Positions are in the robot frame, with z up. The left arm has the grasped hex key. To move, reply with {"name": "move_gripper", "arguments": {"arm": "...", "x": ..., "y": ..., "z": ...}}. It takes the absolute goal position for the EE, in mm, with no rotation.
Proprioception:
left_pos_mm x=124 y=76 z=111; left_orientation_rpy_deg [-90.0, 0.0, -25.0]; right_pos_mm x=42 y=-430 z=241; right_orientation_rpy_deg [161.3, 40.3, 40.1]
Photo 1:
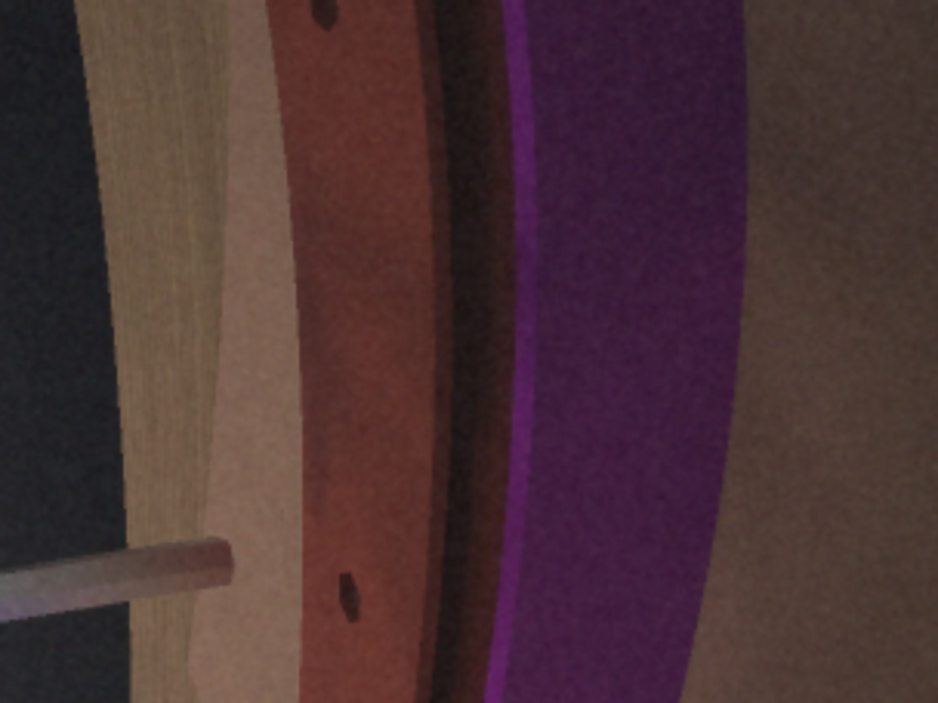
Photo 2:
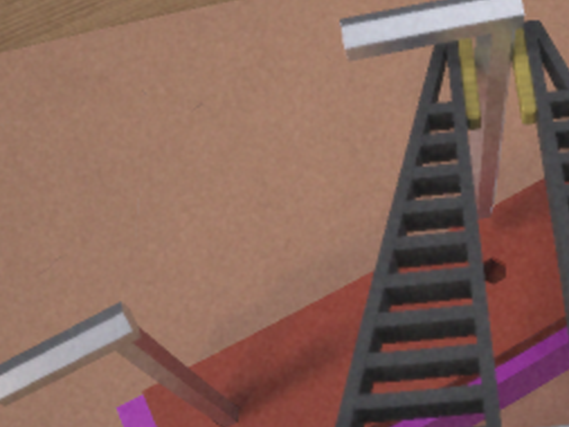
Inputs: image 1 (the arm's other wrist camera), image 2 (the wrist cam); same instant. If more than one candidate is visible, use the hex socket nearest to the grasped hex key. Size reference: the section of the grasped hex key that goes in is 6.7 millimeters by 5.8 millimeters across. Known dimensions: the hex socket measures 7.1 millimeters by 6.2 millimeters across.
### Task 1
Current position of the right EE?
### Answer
x=42 y=-430 z=241
